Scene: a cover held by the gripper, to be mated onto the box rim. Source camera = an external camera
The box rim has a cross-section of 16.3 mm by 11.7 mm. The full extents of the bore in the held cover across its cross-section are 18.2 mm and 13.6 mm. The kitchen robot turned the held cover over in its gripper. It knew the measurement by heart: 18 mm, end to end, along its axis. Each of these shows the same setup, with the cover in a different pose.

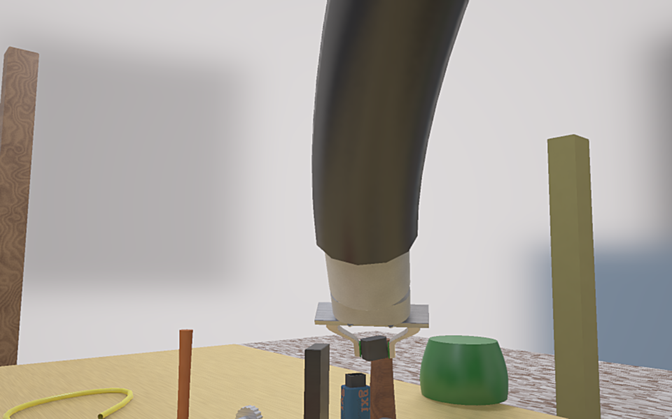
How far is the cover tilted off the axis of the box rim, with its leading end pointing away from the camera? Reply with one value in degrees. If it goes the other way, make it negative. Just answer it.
3

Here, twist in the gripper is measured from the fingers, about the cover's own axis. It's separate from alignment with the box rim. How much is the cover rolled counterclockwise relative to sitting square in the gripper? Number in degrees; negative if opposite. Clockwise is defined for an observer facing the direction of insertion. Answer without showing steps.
31

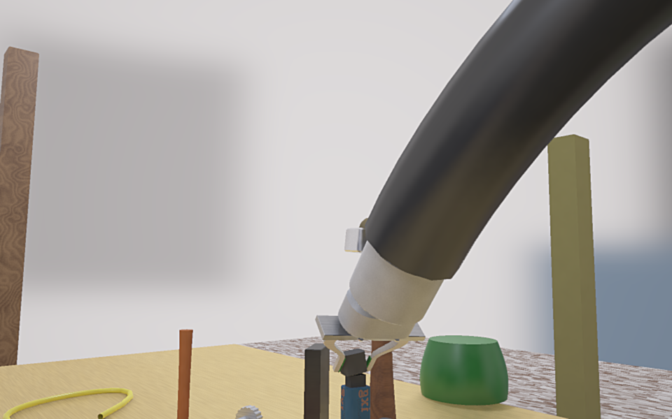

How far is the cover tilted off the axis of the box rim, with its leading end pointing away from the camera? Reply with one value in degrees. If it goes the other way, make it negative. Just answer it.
4

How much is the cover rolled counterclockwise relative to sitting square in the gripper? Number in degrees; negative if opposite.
-5

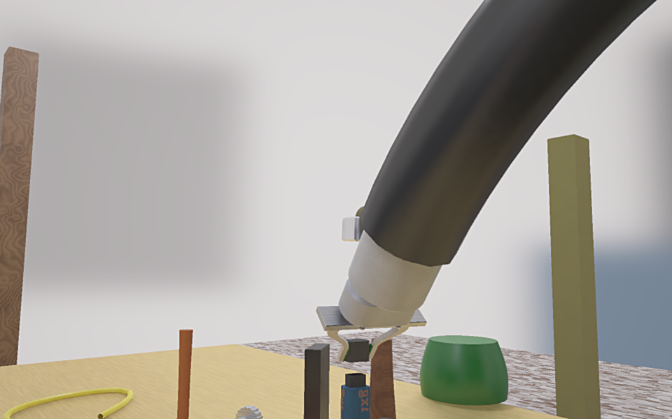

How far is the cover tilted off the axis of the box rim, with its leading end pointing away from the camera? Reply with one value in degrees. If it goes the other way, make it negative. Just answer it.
0

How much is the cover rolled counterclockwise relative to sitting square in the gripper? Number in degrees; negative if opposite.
0

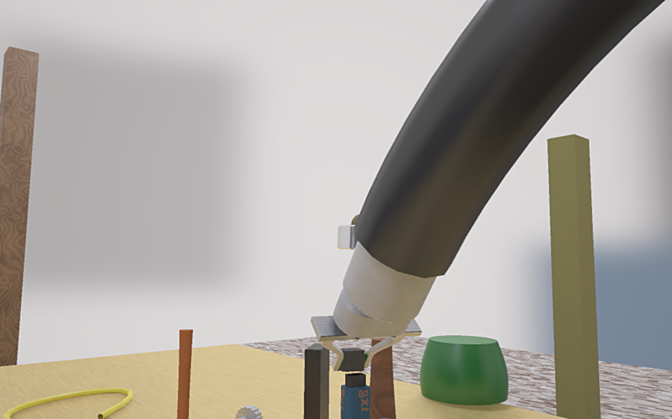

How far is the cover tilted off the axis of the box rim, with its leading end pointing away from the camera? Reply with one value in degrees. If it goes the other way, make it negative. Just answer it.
-1

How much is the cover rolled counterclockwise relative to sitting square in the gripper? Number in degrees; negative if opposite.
0

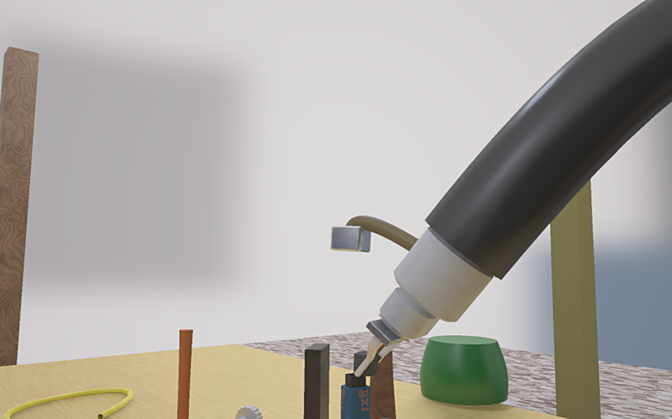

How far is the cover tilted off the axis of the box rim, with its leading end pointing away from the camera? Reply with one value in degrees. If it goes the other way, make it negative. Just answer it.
0

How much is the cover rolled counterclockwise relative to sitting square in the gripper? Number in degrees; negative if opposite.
0

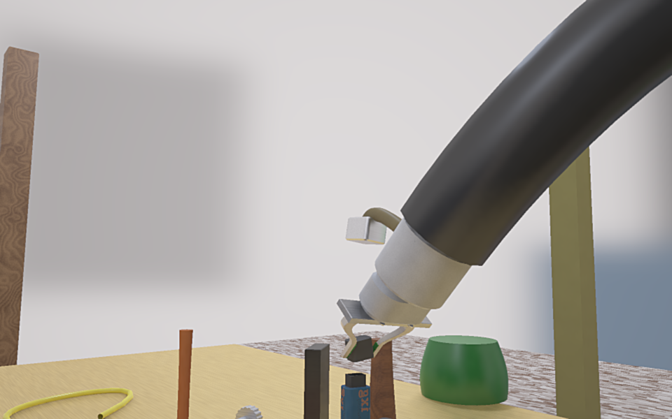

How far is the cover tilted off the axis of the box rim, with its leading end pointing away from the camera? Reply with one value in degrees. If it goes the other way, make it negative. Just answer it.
6

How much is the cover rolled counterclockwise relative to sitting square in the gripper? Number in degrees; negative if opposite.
-15

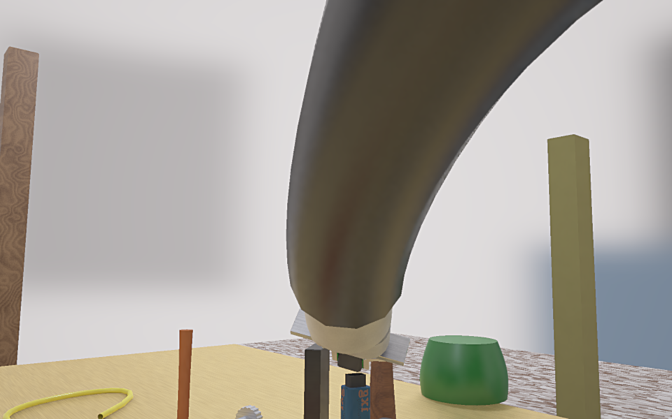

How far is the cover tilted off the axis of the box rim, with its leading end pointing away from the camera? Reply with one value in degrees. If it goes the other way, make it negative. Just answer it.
18

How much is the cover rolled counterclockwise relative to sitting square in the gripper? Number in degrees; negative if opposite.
0
